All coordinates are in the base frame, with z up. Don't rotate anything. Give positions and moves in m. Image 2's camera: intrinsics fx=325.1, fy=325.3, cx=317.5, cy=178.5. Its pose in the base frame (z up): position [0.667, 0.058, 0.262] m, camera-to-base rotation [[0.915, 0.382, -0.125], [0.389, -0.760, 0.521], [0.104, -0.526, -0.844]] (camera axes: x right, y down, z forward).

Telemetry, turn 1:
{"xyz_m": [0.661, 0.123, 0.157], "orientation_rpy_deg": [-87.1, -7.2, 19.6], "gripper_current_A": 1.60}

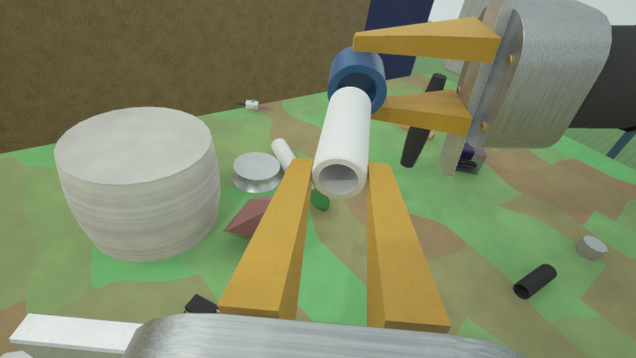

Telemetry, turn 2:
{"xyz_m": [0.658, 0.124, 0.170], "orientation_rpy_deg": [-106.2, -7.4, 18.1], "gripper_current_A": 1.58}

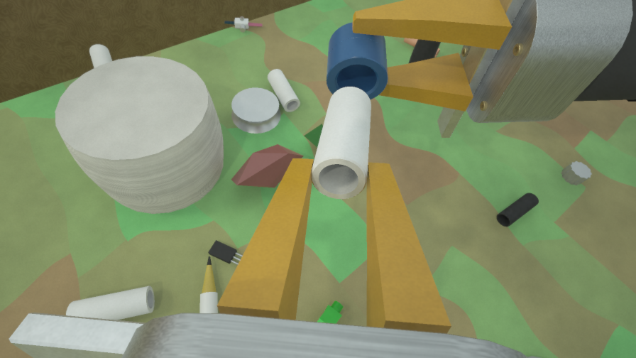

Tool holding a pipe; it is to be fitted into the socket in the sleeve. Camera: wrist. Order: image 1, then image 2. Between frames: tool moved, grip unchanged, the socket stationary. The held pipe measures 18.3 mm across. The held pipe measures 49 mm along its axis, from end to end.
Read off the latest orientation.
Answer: [-106.2, -7.4, 18.1]
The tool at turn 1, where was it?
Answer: [0.661, 0.123, 0.157]
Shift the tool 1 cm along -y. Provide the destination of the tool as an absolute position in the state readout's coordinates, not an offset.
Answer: [0.658, 0.114, 0.170]
